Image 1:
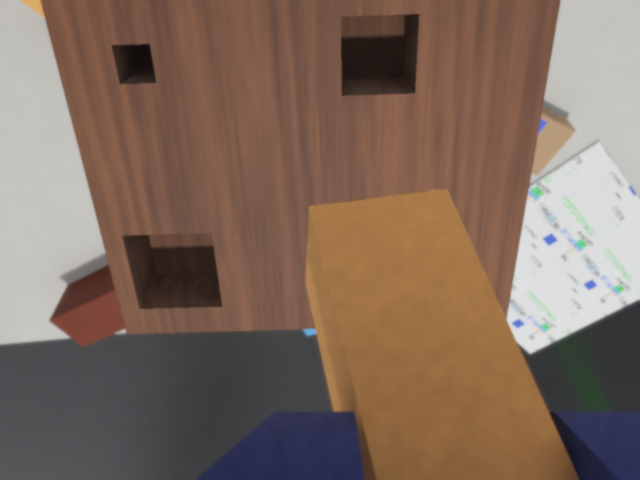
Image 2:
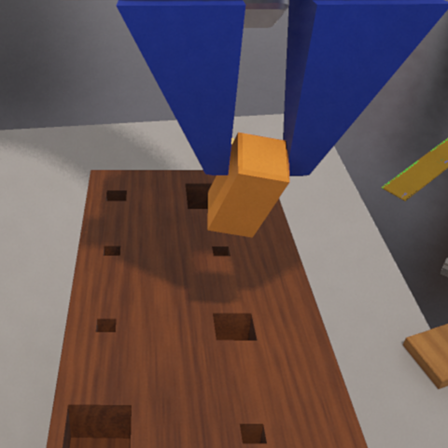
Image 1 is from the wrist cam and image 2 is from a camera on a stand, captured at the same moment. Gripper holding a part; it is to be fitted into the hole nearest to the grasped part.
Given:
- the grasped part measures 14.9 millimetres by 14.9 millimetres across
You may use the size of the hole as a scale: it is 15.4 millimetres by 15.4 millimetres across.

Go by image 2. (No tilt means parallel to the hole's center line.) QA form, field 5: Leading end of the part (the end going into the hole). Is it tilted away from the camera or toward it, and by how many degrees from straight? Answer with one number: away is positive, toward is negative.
25°
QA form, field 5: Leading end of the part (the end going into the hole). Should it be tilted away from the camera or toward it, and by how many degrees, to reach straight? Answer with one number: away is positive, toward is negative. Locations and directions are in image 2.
-25°
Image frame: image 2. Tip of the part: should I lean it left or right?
Right.
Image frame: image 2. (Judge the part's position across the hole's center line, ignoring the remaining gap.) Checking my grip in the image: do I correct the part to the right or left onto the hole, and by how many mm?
Right, 5.0 mm
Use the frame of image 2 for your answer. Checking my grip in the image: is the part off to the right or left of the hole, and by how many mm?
Left, 5.0 mm
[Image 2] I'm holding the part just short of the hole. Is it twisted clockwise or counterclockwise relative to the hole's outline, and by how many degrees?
Clockwise, 2 degrees.
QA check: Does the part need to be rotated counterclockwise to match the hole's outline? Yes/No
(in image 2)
Yes
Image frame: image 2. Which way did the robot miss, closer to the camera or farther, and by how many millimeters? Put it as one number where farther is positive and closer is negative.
-11.3 mm
